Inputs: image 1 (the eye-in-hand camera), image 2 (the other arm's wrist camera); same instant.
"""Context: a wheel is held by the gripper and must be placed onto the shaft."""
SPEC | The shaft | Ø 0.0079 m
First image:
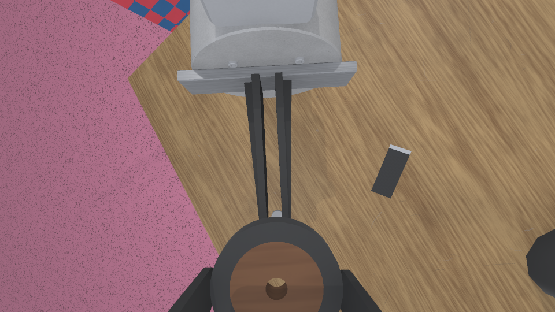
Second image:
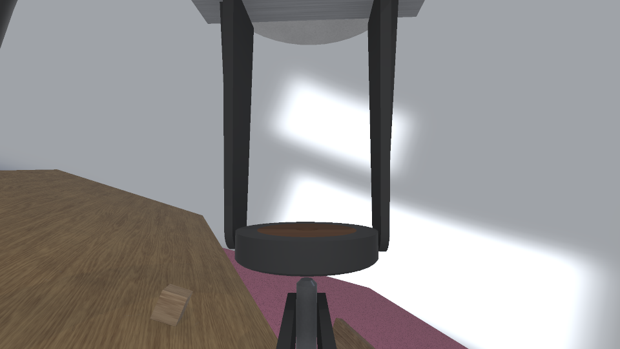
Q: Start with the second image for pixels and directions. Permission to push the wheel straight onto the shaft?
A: Yes. It's lined up and straight, so slide it straight on.
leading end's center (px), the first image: (276, 276)
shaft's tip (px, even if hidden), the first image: (276, 267)
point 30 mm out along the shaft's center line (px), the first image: (276, 306)
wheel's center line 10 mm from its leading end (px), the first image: (276, 288)
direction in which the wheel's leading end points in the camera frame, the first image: [0.00, 0.02, 1.00]
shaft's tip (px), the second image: (306, 279)
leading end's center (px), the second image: (306, 255)
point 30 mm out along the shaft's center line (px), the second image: (307, 199)
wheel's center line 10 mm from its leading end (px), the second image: (306, 229)
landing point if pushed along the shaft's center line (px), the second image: (306, 279)
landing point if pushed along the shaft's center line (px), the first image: (276, 267)
